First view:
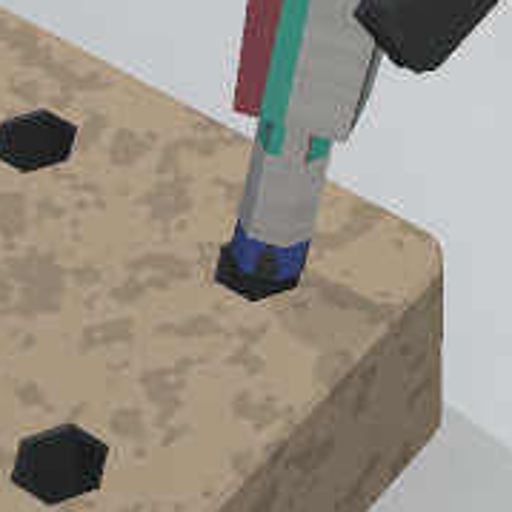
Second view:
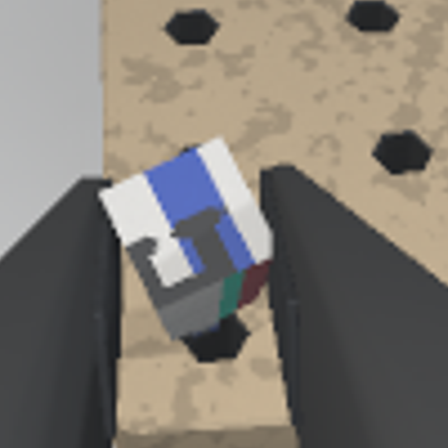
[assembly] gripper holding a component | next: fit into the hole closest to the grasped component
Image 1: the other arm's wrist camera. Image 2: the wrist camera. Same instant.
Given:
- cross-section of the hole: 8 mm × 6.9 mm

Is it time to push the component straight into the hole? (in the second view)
No. Tilt the component's top 22° away from the camera, pivoting on its tip. Turn it 22° clockwise, as seen from its top. Shift the component 2 mm right and 1 mm towards the camera. Then push it straight in.
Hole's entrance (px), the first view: (259, 265)
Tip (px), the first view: (266, 262)
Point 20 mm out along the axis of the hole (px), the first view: (247, 111)
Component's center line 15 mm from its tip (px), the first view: (299, 117)
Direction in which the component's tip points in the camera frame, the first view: [-0.20, 0.87, 0.45]
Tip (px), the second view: (196, 312)
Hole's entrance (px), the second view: (214, 335)
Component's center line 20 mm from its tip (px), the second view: (193, 273)
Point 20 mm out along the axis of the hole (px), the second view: (210, 236)
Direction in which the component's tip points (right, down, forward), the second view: [0.03, 0.34, 0.94]
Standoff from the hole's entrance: 3 mm
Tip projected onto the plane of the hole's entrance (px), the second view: (197, 326)
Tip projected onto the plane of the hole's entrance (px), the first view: (268, 285)
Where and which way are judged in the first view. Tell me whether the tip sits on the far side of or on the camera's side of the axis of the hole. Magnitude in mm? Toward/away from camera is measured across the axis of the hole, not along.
2 mm to the camera's side
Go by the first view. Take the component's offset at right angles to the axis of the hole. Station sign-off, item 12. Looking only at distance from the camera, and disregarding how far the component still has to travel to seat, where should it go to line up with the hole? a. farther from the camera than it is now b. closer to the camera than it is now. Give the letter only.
a
